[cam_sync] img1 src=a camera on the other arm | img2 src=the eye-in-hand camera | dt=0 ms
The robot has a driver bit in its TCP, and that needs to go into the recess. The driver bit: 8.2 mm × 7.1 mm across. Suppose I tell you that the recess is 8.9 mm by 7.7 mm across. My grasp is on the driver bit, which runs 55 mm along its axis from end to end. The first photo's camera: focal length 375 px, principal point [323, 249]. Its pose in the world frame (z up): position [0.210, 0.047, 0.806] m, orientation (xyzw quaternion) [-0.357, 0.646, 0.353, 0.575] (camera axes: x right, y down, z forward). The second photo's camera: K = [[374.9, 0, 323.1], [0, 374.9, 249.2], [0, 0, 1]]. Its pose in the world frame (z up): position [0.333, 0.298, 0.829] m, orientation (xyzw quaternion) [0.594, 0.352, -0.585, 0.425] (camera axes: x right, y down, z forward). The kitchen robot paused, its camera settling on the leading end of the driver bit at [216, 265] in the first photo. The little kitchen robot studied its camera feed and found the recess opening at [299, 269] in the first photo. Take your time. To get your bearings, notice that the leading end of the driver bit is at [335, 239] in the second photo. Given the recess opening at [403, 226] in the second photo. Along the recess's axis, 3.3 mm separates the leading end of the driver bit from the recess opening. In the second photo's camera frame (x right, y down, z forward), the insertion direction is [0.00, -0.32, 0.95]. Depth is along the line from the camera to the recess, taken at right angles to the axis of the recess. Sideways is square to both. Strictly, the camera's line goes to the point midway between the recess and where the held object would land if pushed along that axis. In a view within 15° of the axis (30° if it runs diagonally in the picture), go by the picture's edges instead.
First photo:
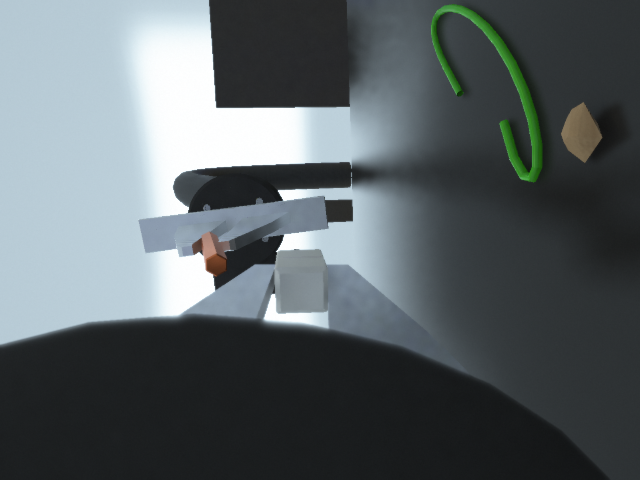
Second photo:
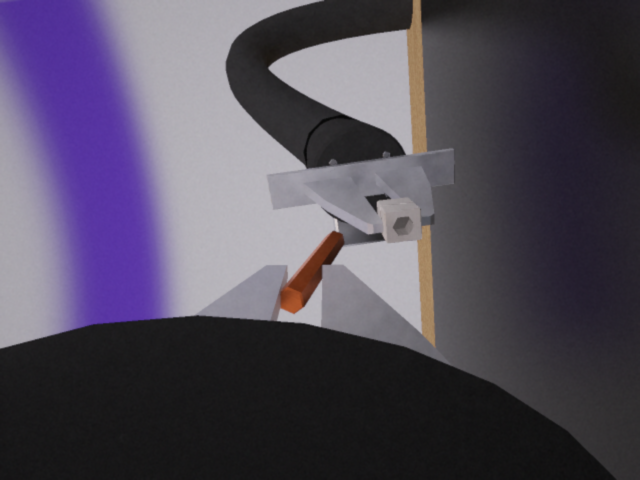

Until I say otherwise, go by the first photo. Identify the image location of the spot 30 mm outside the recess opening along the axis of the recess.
[297, 250]
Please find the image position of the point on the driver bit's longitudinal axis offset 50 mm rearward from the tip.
[209, 241]
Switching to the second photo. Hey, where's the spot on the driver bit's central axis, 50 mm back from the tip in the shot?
[296, 293]
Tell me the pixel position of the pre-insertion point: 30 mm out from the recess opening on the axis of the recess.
[421, 249]
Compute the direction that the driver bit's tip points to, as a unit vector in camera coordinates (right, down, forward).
[0.25, -0.32, 0.91]
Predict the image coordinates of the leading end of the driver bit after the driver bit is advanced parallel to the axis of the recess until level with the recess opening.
[335, 237]
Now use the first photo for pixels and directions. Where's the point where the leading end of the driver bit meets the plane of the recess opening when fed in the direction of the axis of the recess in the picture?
[214, 267]
